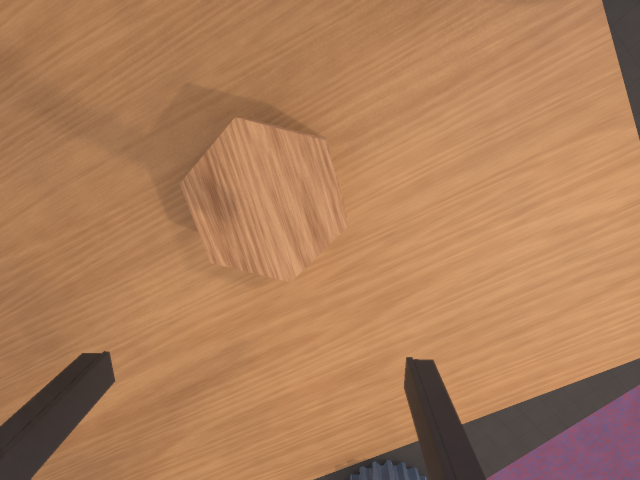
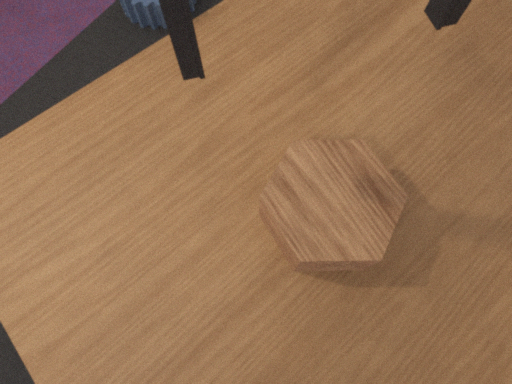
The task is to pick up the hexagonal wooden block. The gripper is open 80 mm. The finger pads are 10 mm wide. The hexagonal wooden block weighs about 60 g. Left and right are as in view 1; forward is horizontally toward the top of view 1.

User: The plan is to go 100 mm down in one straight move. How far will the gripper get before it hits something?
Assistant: About 95 mm
